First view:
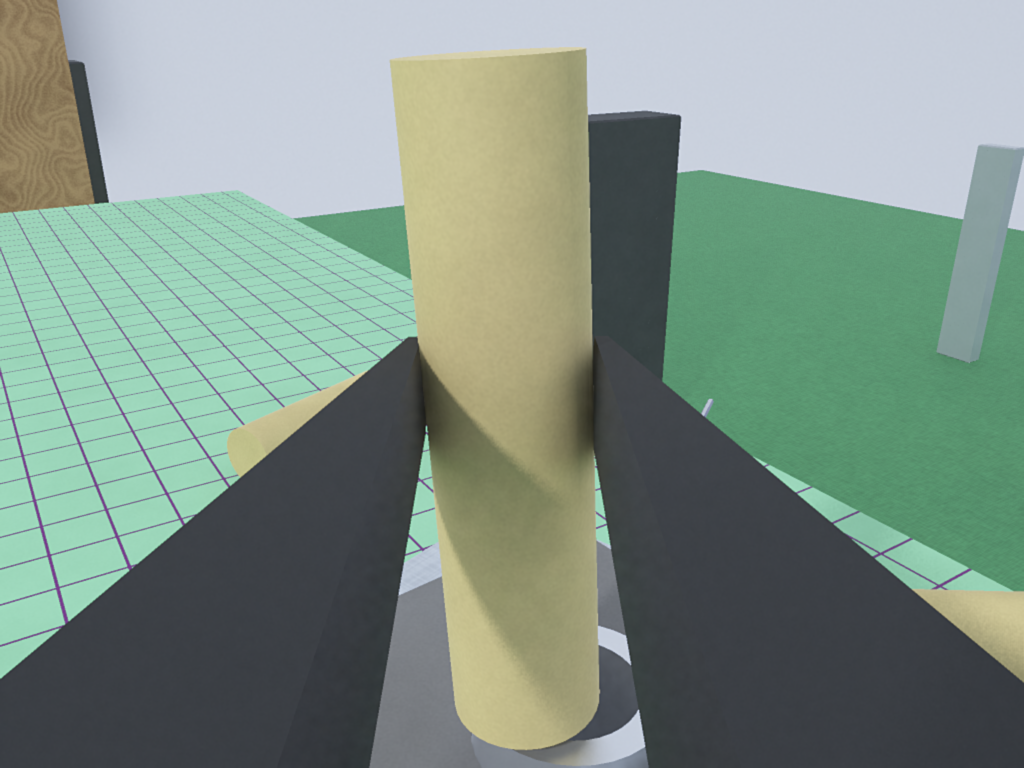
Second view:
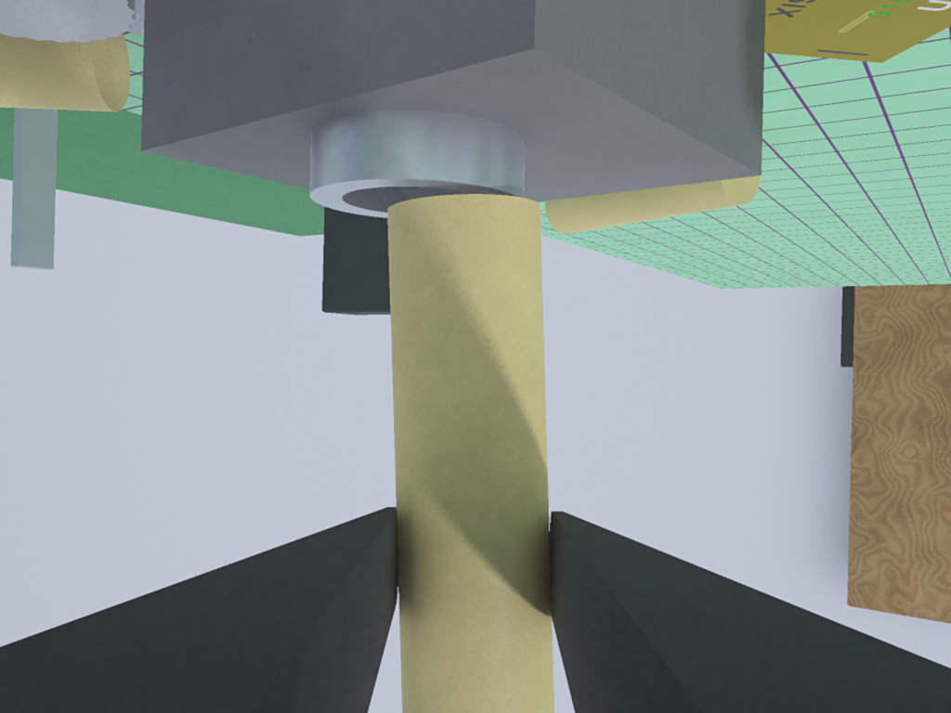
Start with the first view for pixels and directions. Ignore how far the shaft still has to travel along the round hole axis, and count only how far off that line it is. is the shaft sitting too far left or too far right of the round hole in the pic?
too far left
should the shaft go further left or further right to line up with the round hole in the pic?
further right
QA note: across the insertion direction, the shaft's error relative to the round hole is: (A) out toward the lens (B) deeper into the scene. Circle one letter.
A
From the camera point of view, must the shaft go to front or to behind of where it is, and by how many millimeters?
To behind, 4.7 mm
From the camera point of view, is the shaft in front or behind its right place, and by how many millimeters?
In front, 4.7 mm
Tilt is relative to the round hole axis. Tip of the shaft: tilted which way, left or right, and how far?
3.1° to the right
